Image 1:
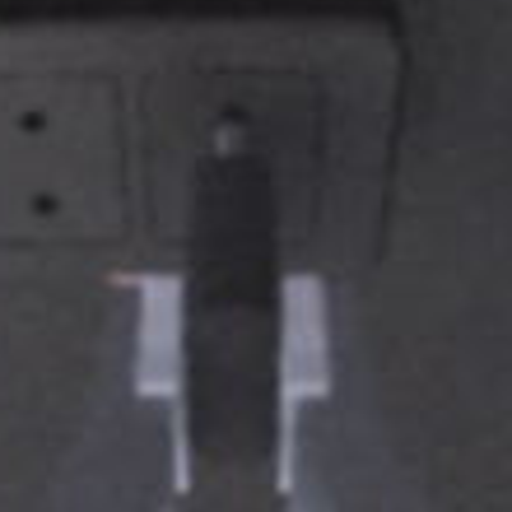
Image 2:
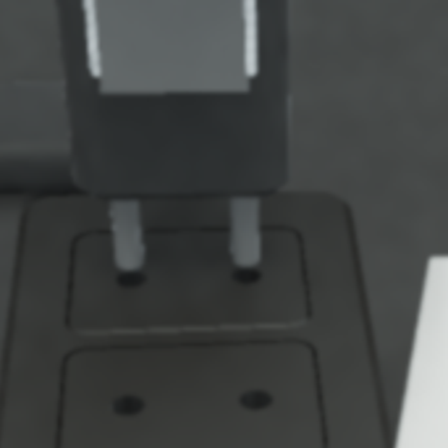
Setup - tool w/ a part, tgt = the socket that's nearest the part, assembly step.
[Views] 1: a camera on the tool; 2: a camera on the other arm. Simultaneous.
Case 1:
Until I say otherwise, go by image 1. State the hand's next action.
It's lined up and straight, so slide it straight in.
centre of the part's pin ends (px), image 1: (232, 171)
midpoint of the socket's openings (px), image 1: (232, 162)
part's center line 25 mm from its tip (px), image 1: (232, 266)
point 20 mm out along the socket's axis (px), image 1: (232, 234)
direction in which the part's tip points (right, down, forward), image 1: [0.00, -0.74, 0.67]
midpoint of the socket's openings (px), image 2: (189, 277)
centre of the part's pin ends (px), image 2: (188, 263)
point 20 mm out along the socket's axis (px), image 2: (183, 172)
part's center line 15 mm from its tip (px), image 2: (184, 184)
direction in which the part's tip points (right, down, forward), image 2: [-0.08, 0.80, 0.59]
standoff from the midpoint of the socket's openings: 3 mm
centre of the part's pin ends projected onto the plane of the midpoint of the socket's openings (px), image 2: (189, 277)
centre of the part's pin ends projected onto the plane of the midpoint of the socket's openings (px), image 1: (232, 162)
